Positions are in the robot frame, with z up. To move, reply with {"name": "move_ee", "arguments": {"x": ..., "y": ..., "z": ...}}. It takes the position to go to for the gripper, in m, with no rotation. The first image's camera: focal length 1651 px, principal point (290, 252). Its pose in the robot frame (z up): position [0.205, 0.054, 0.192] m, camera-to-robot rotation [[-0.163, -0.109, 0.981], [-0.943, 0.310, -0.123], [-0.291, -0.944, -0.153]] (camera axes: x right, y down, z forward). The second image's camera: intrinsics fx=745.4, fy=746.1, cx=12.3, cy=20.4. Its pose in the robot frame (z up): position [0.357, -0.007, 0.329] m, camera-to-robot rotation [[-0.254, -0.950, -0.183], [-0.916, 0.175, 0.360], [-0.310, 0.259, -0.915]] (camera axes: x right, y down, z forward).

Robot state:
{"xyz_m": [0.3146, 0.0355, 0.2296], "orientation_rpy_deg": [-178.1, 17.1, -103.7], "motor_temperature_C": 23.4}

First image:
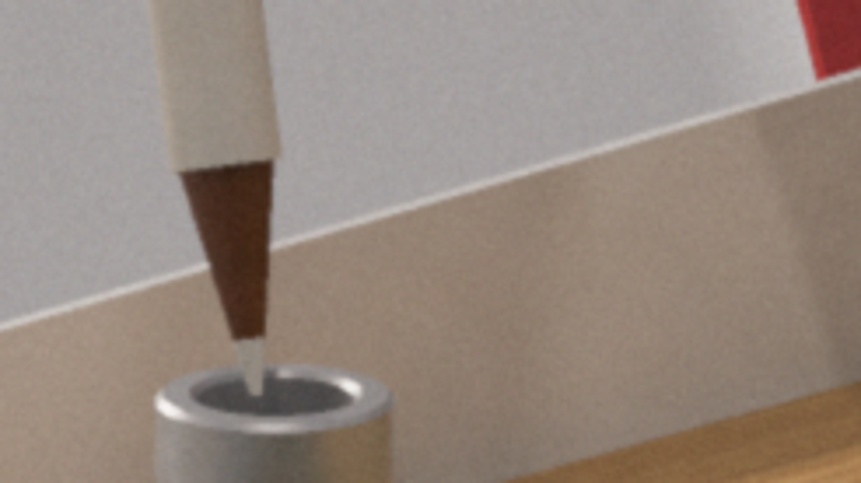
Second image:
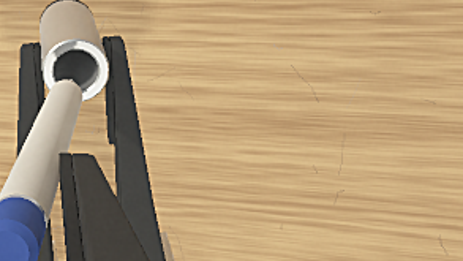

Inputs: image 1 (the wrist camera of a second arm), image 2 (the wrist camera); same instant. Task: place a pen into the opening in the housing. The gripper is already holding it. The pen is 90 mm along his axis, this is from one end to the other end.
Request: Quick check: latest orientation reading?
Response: [-178.1, 17.1, -103.7]

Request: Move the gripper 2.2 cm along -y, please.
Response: {"name": "move_ee", "arguments": {"x": 0.3146, "y": 0.0135, "z": 0.2296}}
